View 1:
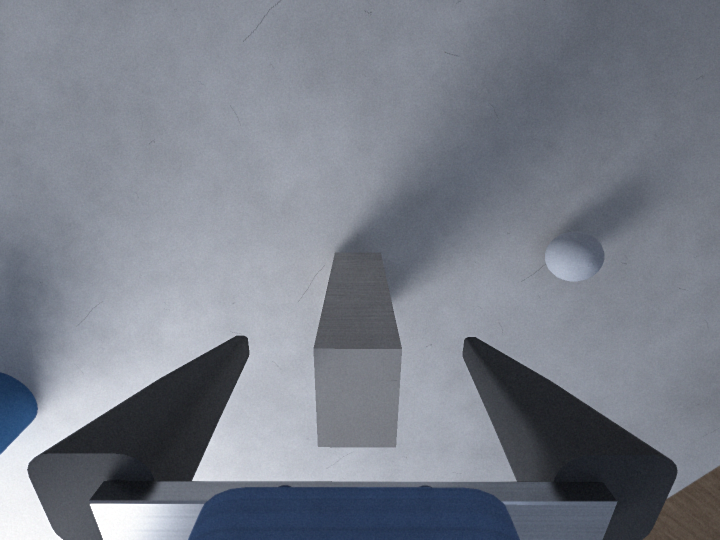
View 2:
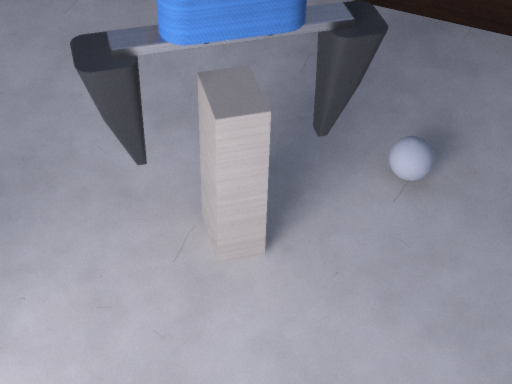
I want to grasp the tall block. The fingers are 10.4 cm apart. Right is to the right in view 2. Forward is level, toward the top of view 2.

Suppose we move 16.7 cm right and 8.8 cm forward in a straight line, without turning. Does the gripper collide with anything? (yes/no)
yes
